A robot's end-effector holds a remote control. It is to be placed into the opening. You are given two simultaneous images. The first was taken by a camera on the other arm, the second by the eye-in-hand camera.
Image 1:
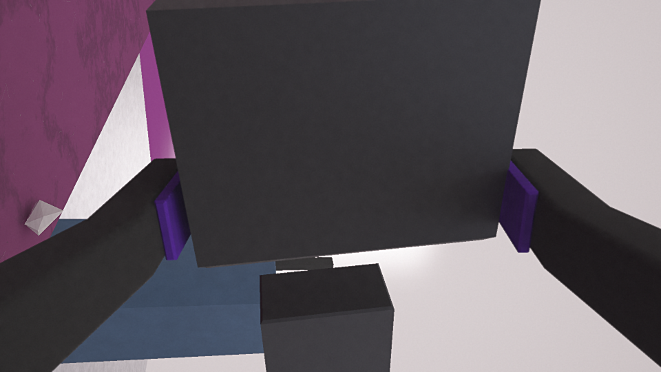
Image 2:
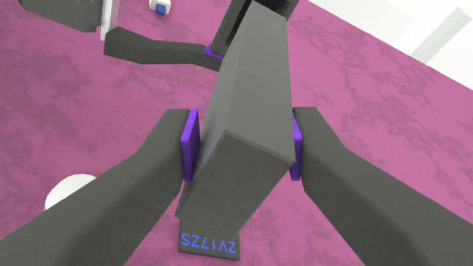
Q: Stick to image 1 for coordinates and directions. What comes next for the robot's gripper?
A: It's lined up and straight, so slide it straight in.

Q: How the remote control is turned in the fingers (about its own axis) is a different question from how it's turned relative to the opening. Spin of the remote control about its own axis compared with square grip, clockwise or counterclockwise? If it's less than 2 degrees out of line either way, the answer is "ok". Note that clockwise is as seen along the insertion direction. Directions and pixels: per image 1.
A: clockwise
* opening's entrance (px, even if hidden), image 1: [321, 214]
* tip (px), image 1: [323, 289]
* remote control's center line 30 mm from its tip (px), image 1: [325, 363]
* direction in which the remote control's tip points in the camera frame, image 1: [-0.01, -0.86, -0.51]
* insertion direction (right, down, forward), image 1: [-0.02, -0.86, -0.51]
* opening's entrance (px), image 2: [256, 24]
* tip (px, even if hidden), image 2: [253, 39]
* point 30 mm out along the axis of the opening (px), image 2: [253, 43]
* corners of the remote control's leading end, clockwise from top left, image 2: [253, 1], [284, 18], [253, 72], [224, 58]
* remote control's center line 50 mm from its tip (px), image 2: [246, 82]
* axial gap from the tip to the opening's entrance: 24.6 mm
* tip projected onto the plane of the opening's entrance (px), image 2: [255, 24]
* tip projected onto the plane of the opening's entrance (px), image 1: [321, 215]

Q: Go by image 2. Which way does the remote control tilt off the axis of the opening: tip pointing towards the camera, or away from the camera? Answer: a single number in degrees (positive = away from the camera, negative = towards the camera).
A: -0.4

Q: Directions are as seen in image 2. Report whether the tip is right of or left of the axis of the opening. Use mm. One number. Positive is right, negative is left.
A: -0.4
